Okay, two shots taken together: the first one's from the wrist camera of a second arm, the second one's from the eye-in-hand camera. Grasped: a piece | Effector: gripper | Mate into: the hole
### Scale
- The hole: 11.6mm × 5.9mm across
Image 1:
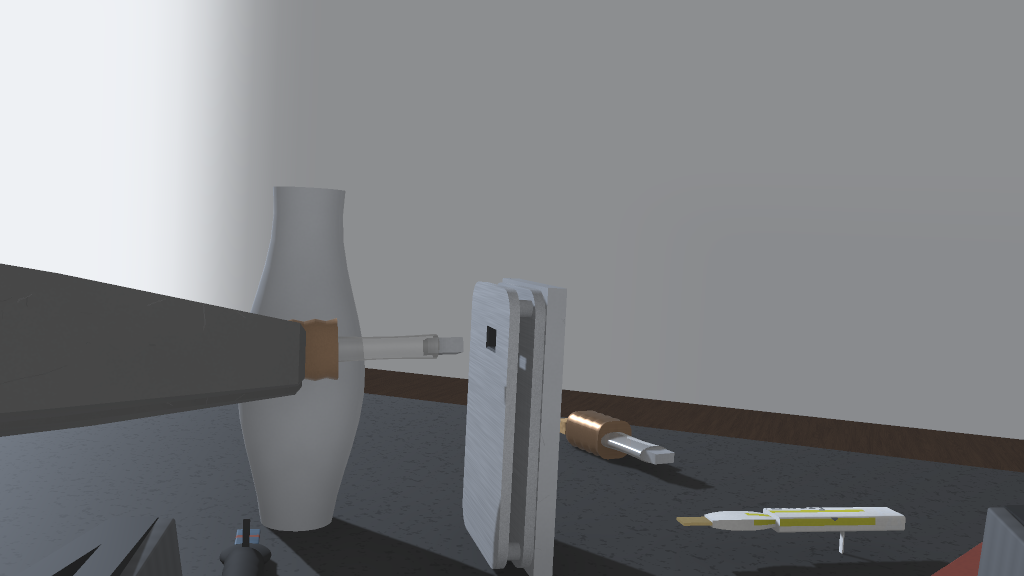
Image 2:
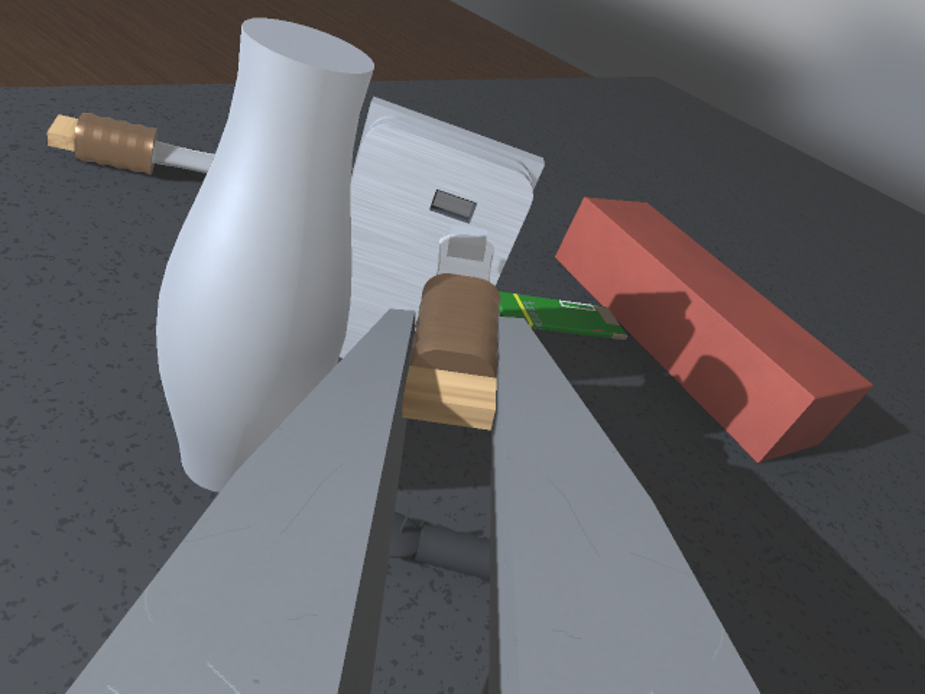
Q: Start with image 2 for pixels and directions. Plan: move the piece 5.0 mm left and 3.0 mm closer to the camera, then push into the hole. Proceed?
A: Not yet. Tilt the piece's back end 3 deg closer to the camera, pivoting on its tip. Twist it 11 deg clockwise, as seen from its back end. Then make that move, and push it straight in.
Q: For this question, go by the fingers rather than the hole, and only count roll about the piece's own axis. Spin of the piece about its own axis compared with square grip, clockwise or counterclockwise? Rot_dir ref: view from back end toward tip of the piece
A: Clockwise
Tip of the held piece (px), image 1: [460, 345]
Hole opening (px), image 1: [491, 339]
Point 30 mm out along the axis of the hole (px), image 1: [394, 336]
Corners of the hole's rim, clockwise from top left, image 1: [487, 327], [496, 331], [495, 351], [486, 346]
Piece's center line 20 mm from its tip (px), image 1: [393, 347]
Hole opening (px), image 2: [453, 206]
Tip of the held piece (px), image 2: [468, 233]
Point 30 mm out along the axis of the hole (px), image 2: [448, 254]
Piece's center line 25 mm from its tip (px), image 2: [462, 280]
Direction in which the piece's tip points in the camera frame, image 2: [0.06, -0.62, 0.78]
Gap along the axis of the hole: 10.7 mm
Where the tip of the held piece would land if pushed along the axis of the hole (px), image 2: [469, 217]
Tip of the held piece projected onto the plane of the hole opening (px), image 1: [495, 346]
